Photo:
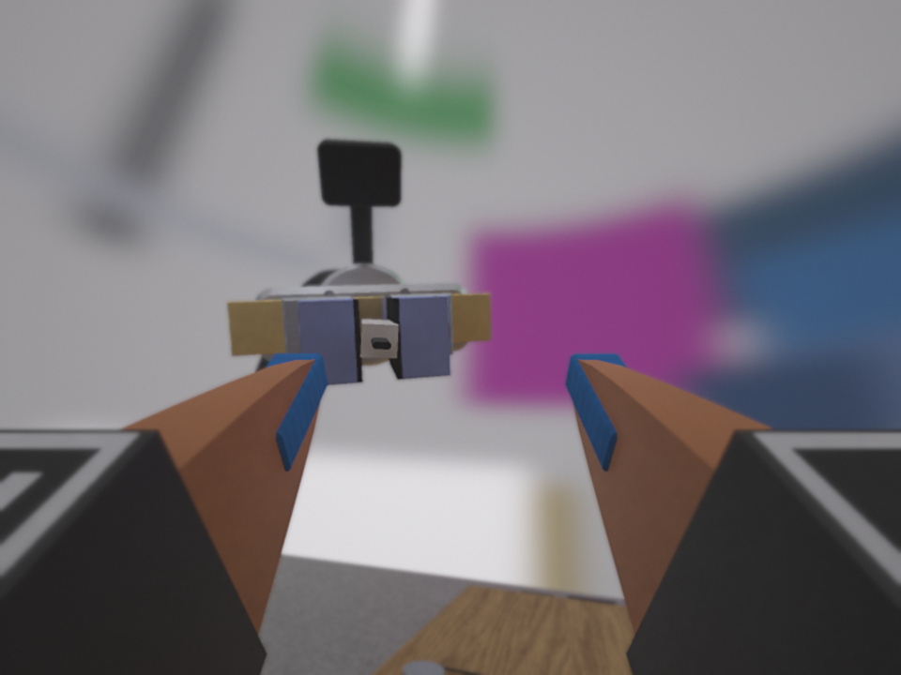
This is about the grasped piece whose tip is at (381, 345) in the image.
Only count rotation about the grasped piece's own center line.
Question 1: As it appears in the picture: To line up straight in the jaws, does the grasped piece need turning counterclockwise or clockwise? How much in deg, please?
5° counterclockwise

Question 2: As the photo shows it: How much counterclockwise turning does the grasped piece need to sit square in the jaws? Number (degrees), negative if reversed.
+5

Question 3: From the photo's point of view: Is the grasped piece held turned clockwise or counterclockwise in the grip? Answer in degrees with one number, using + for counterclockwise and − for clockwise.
-5

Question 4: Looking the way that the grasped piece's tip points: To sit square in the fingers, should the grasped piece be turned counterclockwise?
No
